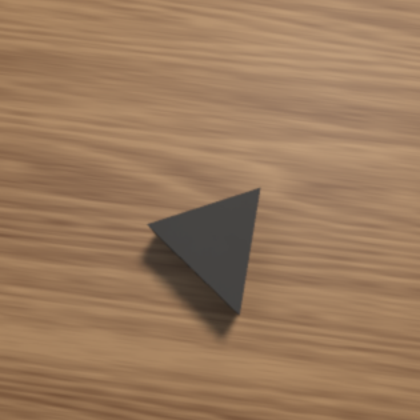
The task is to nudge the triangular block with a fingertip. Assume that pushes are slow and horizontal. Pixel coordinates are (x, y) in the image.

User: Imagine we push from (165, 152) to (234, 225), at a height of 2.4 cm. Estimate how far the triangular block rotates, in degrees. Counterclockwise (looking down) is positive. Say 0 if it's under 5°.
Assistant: -24
